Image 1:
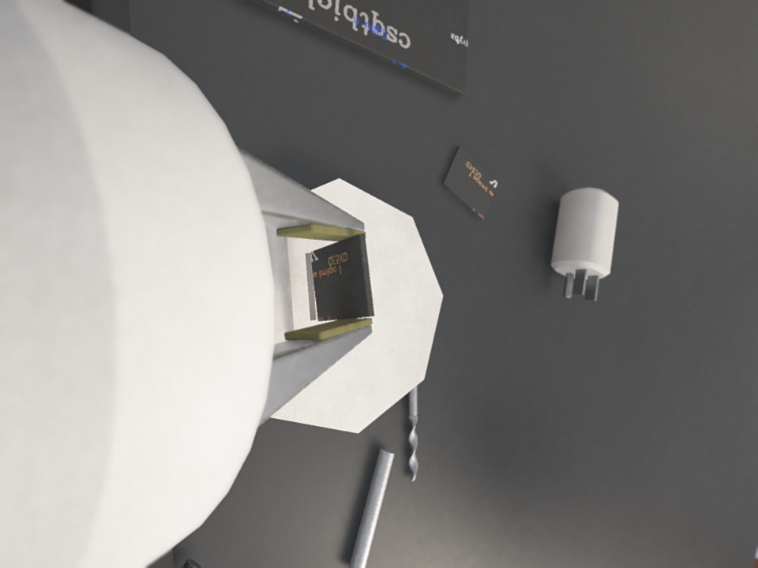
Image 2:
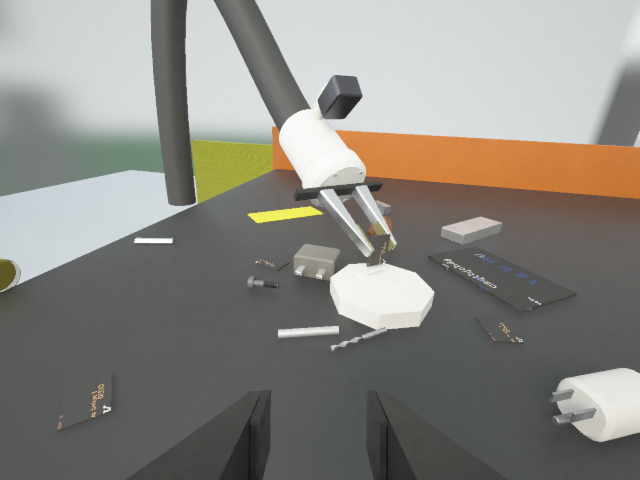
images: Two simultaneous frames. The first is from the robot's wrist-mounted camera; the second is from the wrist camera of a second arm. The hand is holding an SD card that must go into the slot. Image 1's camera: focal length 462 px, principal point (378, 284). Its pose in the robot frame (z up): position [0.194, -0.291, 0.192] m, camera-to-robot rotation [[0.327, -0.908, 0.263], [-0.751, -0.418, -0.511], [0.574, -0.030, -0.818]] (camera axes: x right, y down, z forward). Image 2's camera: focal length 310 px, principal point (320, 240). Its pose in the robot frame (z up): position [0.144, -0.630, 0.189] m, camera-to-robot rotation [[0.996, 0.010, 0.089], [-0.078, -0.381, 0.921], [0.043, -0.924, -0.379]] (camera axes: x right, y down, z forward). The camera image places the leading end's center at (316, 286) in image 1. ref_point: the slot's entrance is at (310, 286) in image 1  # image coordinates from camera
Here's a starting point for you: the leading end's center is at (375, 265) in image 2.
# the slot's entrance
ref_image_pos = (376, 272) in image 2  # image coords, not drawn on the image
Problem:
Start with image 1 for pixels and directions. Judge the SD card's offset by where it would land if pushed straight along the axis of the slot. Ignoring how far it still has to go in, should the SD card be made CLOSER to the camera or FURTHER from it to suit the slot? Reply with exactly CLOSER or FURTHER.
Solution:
FURTHER
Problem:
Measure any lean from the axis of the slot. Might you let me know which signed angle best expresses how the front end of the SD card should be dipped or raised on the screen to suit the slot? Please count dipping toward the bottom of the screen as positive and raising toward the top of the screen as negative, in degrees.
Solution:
-4°
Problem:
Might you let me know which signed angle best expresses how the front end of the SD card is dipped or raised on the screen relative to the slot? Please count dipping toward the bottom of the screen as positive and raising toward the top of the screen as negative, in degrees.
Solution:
+4°
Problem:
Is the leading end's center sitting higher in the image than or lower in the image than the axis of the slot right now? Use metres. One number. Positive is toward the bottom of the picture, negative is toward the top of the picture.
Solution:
0.000
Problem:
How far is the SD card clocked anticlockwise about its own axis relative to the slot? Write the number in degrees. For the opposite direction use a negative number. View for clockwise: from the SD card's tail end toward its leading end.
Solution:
0
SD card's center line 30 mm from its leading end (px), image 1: (363, 275)
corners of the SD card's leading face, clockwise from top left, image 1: (309, 251), (315, 251), (323, 320), (317, 321)
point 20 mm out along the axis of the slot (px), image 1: (338, 284)
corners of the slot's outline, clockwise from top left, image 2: (366, 274), (384, 269), (385, 270), (367, 275)
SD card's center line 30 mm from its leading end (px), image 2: (380, 237)
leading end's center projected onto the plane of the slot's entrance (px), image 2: (374, 271)
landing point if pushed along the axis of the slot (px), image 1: (306, 287)
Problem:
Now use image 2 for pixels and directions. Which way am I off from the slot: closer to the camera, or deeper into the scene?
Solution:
Deeper into the scene.
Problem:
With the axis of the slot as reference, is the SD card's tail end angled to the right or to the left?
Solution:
right
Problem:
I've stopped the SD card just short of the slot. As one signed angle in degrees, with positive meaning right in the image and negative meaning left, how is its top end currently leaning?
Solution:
3°
